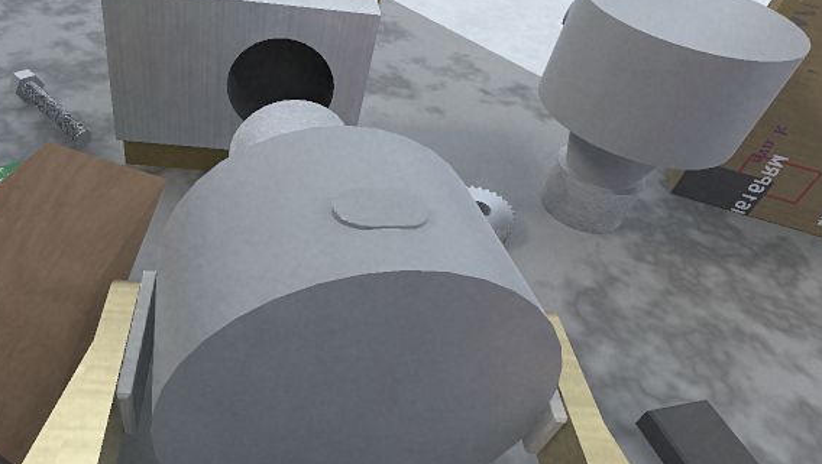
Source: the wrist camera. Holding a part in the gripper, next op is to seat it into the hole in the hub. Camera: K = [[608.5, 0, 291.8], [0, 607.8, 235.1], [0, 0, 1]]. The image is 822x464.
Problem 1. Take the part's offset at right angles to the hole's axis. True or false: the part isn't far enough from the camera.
True
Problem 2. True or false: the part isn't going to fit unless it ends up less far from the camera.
False
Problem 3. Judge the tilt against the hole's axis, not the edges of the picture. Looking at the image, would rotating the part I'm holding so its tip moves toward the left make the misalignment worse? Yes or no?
Yes
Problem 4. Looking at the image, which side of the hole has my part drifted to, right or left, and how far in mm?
Right, 2.4 mm
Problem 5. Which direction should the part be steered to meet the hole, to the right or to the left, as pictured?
It should be steered to the left.
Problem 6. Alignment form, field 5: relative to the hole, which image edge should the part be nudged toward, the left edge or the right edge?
Left edge
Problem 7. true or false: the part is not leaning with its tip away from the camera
false
